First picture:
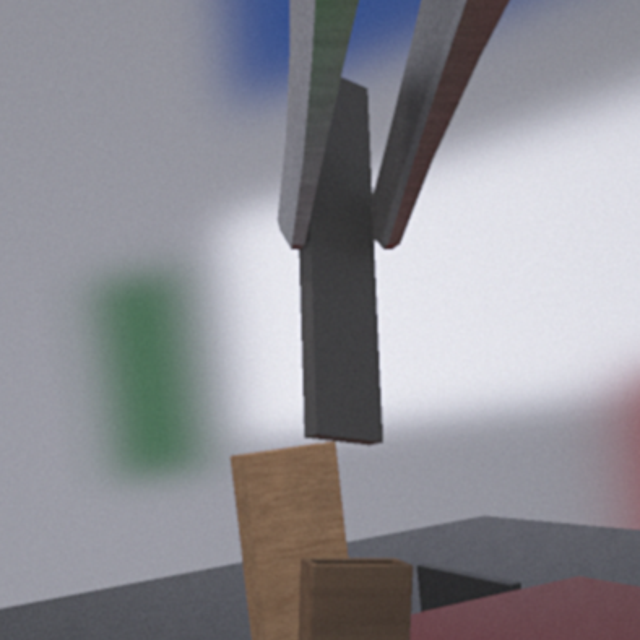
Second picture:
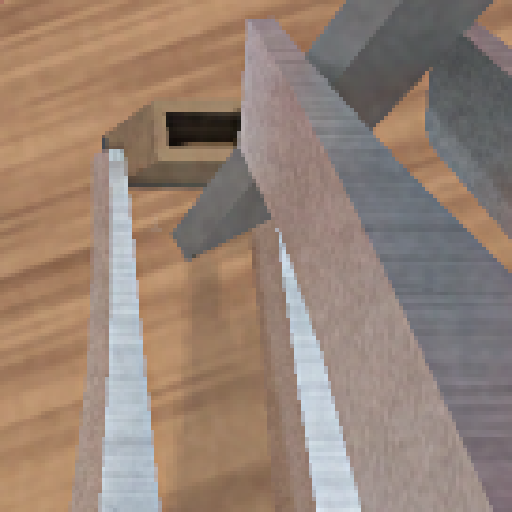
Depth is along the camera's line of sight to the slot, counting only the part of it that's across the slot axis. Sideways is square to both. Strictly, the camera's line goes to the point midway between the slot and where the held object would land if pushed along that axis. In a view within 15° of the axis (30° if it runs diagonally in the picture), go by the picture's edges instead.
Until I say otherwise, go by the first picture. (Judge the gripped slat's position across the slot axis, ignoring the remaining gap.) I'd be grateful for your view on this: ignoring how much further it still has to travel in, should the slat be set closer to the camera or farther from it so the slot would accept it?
farther
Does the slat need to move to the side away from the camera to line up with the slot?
Yes
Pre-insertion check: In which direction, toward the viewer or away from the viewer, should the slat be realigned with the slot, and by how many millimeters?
Away from the viewer, 15.1 mm
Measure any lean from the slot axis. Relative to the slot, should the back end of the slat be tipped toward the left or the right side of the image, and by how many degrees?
Toward the right side, 4 degrees
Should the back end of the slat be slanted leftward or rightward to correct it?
It should be slanted rightward.
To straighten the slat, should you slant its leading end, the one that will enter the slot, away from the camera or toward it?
away
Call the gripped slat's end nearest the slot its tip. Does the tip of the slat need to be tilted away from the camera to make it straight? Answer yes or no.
yes
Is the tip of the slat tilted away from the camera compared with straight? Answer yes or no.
no
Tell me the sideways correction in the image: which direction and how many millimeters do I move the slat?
Right, 2.7 mm
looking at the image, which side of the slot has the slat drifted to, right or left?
left
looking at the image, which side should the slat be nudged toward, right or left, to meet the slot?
right
